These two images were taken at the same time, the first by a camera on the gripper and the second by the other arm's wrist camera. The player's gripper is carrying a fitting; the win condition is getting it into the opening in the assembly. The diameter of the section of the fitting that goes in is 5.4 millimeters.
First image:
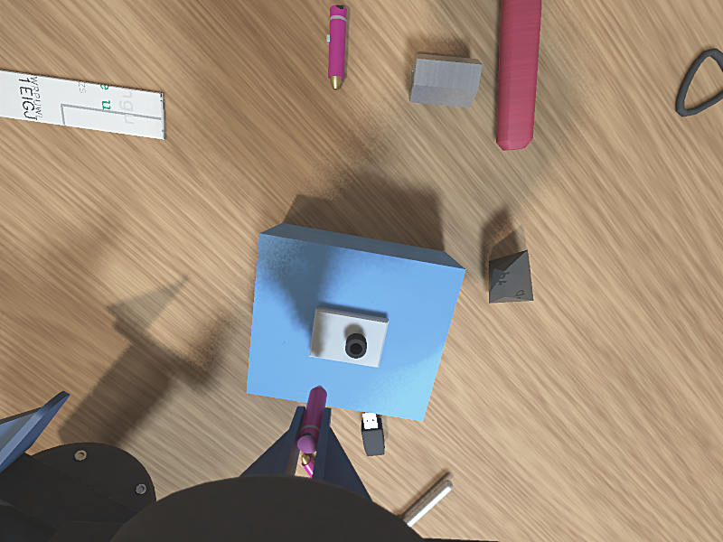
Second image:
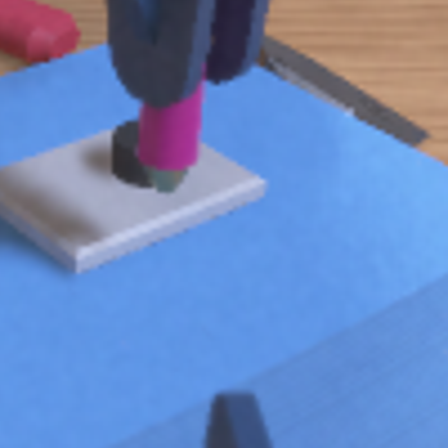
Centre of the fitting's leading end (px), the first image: x=319, y=387
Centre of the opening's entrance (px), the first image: x=355, y=348
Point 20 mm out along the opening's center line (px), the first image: x=354, y=376
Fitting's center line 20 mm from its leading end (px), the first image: x=313, y=420
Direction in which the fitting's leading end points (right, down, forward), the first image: [0.00, -0.27, 0.96]
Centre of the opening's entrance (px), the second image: x=147, y=135
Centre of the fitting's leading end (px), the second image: x=165, y=188
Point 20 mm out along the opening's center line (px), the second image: x=154, y=4
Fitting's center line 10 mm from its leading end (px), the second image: x=170, y=117
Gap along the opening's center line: 5 mm
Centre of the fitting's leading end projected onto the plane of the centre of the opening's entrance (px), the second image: x=163, y=223
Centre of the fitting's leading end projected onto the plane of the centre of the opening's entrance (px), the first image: x=321, y=380
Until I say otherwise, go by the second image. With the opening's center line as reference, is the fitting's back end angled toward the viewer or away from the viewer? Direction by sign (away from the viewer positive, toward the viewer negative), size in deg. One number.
2
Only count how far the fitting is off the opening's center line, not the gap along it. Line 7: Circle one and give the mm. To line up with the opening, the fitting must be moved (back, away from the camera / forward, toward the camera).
Back, away from the camera, 22 mm
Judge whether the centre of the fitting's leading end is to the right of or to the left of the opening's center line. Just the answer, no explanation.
Right
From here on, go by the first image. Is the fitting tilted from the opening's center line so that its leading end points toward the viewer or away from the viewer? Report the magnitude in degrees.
1 degree away
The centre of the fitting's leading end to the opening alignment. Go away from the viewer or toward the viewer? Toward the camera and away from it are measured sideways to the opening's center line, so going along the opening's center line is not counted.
Toward
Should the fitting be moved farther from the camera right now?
No
